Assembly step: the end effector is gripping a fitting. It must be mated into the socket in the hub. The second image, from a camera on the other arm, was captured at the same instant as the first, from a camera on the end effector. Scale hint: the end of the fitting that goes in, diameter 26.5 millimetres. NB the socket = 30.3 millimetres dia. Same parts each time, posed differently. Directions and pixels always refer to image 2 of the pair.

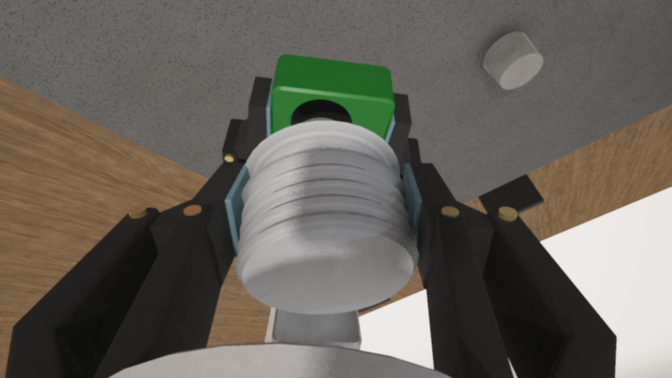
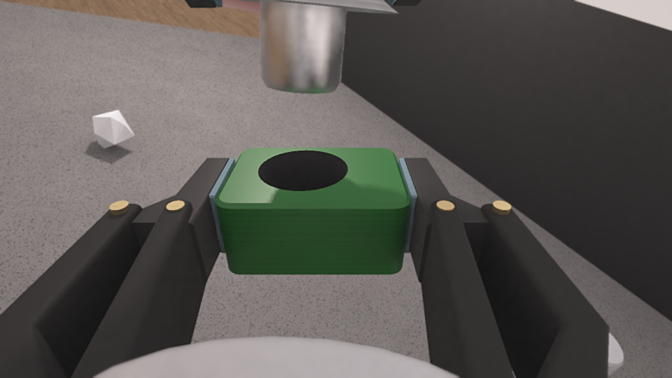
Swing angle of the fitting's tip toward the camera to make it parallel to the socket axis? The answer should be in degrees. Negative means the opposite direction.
-4
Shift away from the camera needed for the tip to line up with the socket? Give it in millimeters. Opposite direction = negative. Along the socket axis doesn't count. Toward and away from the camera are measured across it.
-13
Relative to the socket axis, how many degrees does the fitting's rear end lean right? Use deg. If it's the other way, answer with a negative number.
5

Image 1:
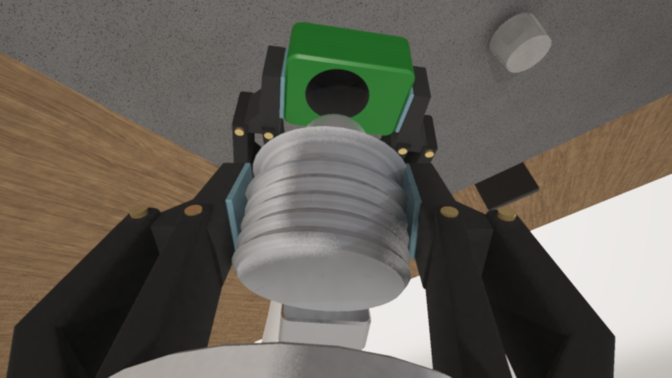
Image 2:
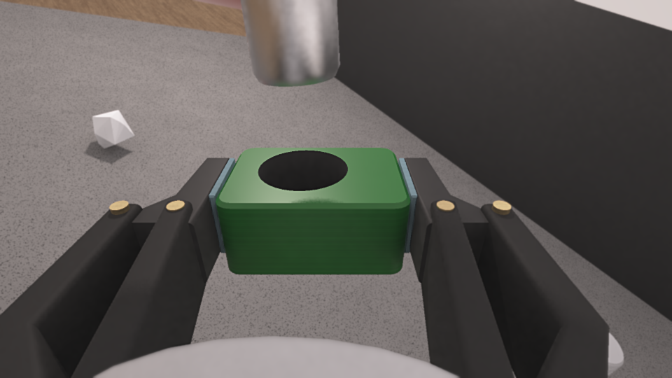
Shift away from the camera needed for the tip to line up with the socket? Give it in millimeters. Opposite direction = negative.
-4
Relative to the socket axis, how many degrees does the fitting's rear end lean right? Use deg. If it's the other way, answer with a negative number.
-3

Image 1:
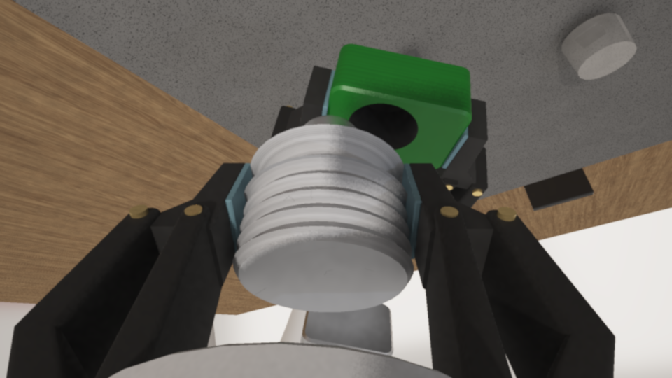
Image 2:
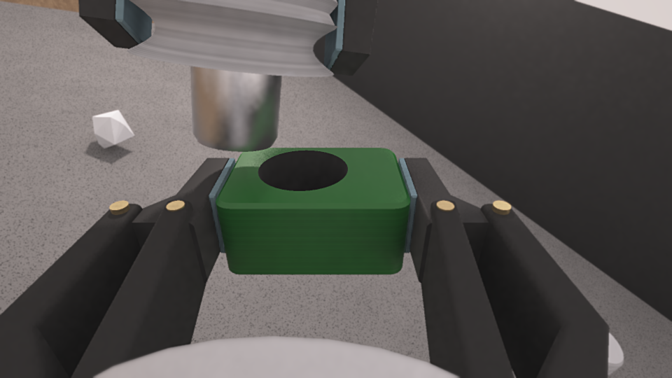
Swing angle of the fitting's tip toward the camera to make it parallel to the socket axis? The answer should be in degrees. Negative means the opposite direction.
-6
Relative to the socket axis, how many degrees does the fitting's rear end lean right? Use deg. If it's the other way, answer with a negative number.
9

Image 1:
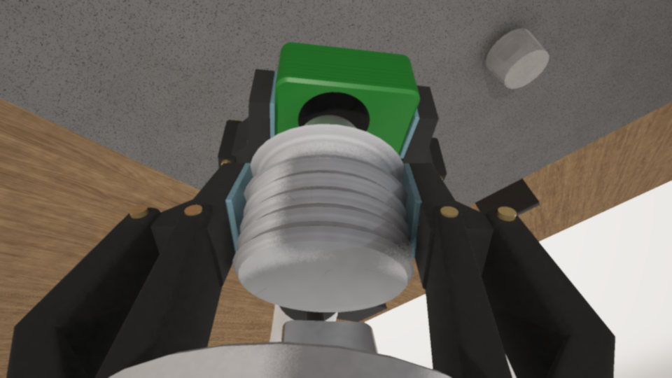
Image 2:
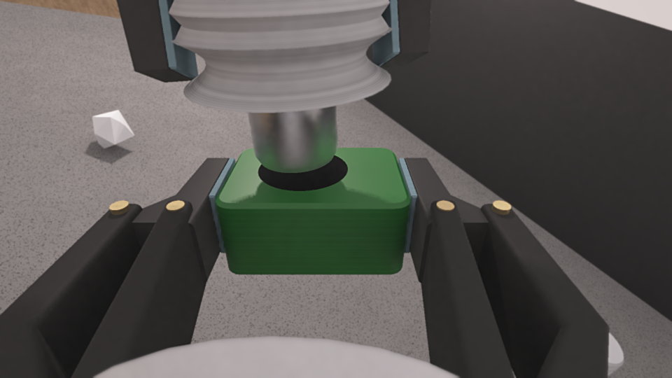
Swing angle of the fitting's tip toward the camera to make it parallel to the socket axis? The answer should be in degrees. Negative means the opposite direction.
1
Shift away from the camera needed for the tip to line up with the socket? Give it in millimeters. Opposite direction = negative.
3
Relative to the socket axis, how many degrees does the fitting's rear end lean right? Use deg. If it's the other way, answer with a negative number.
-2

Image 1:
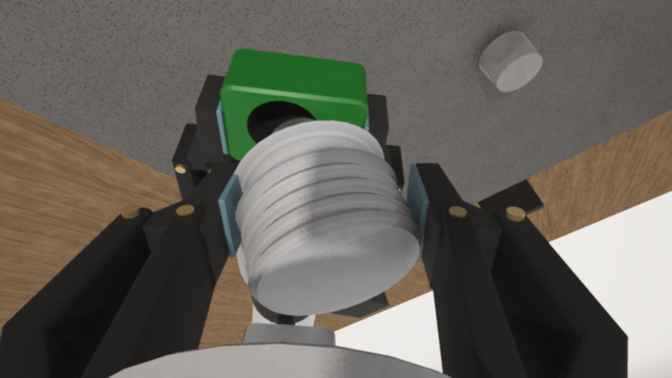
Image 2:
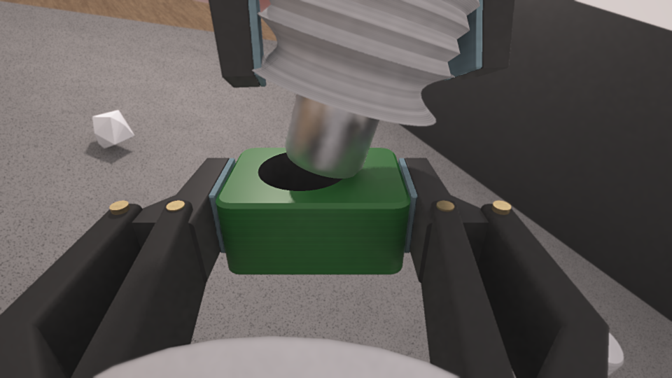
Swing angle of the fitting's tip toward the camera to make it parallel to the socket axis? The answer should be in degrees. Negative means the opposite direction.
-3
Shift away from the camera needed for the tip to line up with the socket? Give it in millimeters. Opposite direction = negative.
2
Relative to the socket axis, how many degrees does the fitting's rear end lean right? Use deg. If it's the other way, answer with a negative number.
17

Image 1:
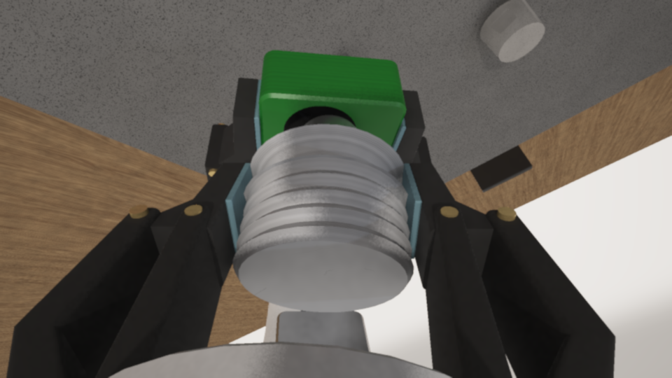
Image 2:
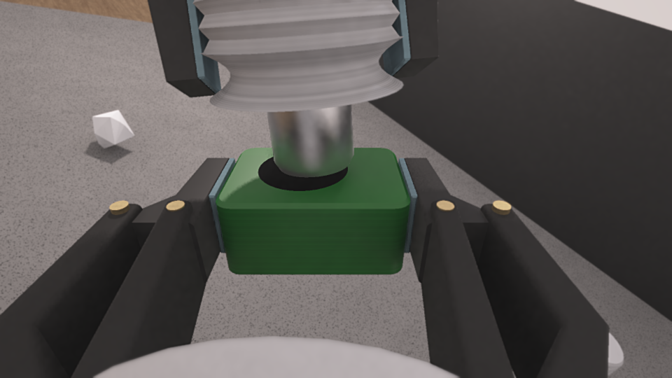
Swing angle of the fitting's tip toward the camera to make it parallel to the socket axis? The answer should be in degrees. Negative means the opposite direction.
-5
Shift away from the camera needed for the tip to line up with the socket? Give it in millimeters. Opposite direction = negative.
0
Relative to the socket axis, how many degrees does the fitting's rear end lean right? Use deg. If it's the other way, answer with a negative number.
-4
